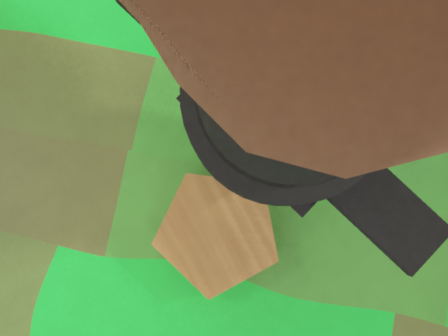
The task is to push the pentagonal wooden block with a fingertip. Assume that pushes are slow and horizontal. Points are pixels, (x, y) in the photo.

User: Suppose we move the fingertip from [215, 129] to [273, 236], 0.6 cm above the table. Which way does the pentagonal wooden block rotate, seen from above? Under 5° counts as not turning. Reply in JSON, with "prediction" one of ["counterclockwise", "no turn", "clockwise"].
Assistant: {"prediction": "clockwise"}
